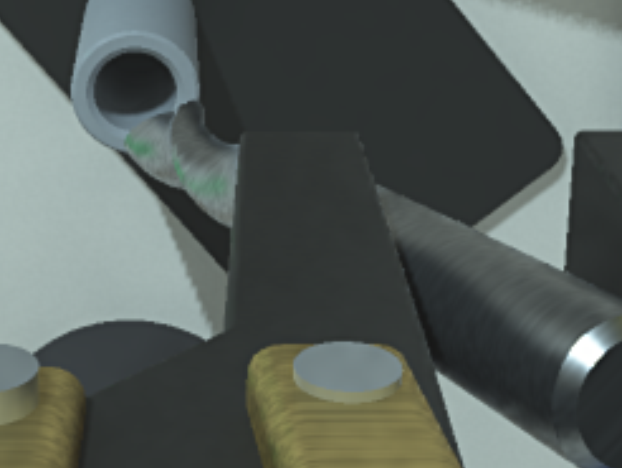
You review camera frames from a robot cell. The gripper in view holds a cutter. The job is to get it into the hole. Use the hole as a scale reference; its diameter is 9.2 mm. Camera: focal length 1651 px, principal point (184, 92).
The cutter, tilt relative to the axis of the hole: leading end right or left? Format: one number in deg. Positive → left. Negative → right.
14.9

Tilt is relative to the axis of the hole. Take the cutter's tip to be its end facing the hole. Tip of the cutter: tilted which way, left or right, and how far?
14.9° to the left

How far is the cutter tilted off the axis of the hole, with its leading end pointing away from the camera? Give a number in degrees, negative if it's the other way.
10.8

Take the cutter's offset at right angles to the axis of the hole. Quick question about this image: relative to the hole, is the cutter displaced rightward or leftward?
It's displaced rightward.

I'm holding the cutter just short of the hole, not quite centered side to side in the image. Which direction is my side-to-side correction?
Leftward.

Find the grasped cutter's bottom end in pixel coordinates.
(163, 132)

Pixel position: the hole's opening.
(135, 93)

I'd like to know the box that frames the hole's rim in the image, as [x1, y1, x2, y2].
[93, 53, 176, 133]

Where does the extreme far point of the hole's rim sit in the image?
(133, 133)

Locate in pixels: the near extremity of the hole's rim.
(136, 53)

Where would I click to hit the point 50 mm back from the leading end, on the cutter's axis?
(340, 233)

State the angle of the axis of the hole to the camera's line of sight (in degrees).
17.7 degrees

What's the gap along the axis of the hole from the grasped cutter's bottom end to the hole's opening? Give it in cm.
1.28 cm

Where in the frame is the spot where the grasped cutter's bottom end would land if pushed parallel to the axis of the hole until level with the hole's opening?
(164, 94)
